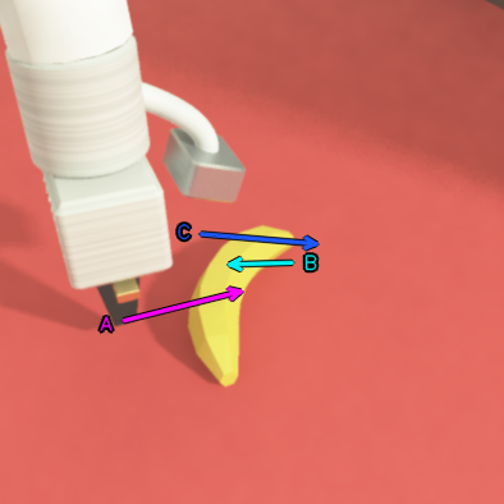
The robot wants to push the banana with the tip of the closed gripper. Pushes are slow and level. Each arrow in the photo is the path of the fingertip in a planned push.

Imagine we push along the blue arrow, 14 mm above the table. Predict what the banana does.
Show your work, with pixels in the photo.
The push goes from (201, 234) to (315, 243).
In the photo, it goes mostly right.
The center of mass is at (231, 286).
The push's line passes above the center of mass.
Pushing right, above the center of mass, turns it clockwise.
Answer: It slides, and turns clockwise by about 25° (seen from above).
